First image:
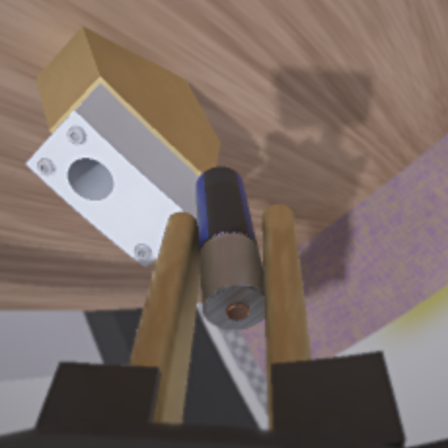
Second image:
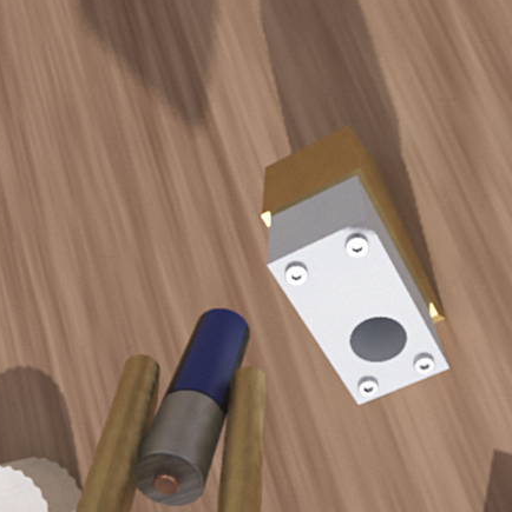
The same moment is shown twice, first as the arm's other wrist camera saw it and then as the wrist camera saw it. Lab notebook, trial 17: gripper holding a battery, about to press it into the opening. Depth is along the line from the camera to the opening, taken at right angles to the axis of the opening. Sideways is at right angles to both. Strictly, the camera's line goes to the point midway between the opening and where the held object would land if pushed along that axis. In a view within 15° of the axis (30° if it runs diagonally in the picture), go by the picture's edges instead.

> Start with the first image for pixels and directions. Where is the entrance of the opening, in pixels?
[90, 179]

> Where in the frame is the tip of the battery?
[219, 186]

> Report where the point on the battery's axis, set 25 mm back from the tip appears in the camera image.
[226, 238]

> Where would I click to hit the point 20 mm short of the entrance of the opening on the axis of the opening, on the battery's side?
[69, 214]

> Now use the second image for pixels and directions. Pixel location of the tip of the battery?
[223, 330]

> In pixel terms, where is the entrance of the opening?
[378, 340]

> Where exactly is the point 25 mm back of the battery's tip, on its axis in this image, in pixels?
[199, 394]

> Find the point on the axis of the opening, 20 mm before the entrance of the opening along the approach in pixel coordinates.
[388, 390]

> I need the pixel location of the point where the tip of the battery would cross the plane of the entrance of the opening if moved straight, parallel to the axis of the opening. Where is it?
[225, 316]

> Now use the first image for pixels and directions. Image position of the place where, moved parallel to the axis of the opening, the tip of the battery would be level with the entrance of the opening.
[220, 176]

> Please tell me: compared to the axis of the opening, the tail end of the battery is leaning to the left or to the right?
Right

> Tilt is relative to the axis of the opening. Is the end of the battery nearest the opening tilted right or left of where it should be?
left

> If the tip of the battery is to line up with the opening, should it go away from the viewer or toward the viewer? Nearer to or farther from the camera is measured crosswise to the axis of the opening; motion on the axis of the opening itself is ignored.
Away

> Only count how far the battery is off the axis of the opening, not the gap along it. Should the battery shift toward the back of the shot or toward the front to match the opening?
Toward the back

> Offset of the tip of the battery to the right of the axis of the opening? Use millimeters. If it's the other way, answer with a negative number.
37.9

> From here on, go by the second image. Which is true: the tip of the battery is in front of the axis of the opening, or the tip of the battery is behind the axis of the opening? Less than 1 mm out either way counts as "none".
In front

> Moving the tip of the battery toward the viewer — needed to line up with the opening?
No
